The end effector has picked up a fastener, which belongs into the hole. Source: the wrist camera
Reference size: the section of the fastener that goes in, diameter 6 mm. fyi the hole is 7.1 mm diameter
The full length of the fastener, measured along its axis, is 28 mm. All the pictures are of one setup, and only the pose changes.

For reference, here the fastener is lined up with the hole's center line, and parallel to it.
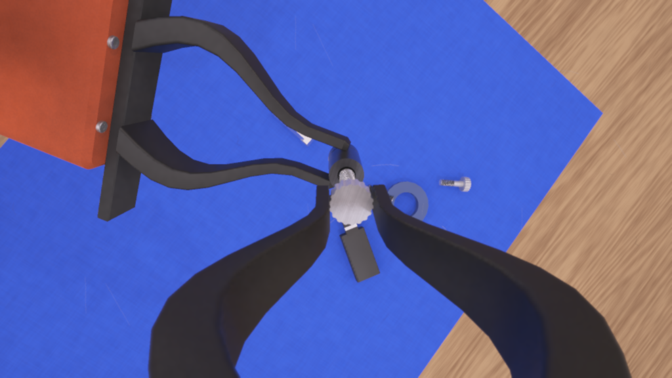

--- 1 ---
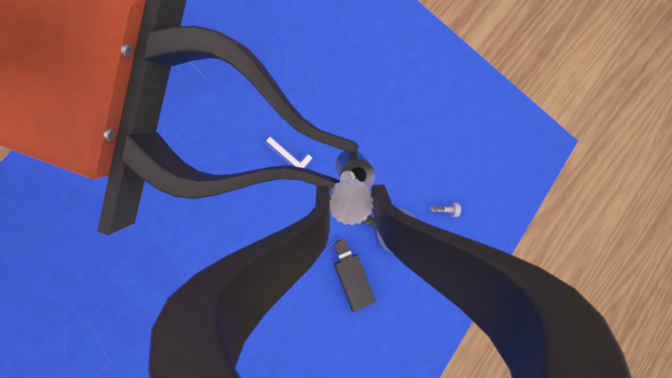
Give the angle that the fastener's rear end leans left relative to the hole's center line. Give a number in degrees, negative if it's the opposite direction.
4
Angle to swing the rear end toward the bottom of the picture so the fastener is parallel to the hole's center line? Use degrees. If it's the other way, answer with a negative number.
-5
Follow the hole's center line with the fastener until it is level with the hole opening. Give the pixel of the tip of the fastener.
x=347, y=176

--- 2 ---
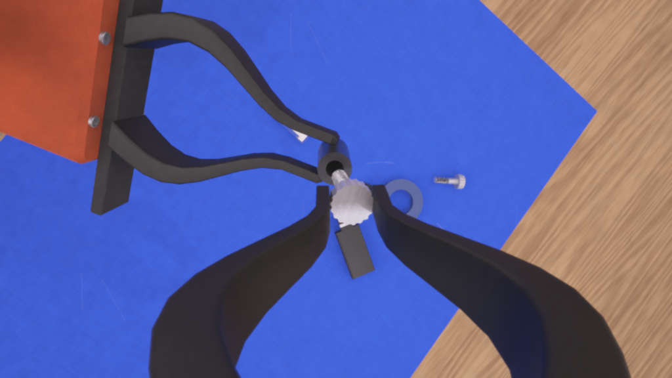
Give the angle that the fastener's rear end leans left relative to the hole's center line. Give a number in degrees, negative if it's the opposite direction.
-7
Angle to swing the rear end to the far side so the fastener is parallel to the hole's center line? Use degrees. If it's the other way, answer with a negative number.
0
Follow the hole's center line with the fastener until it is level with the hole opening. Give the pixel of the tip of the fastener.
x=338, y=173

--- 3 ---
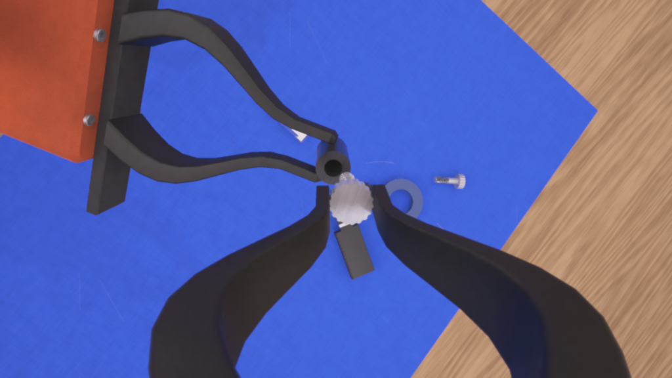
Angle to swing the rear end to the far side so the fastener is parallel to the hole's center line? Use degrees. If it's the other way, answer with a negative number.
3
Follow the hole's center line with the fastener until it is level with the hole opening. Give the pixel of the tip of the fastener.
x=346, y=177
